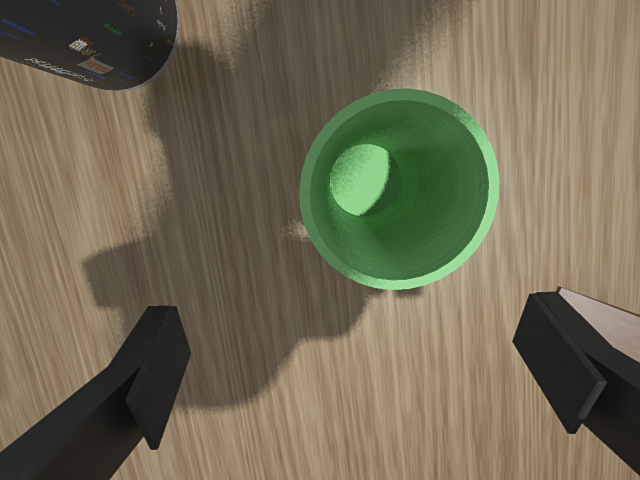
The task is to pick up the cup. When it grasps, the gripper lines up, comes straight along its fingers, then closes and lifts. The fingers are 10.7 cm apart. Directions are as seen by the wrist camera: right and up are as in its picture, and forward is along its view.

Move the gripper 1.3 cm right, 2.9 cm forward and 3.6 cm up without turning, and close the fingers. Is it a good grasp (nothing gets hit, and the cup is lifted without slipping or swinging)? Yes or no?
Yes

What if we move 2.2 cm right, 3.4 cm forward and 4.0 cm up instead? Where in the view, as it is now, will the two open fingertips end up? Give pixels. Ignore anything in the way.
[267, 211] and [526, 202]

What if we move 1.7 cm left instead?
[132, 330] and [466, 317]

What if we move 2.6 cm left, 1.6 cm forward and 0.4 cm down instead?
[128, 330] and [422, 319]
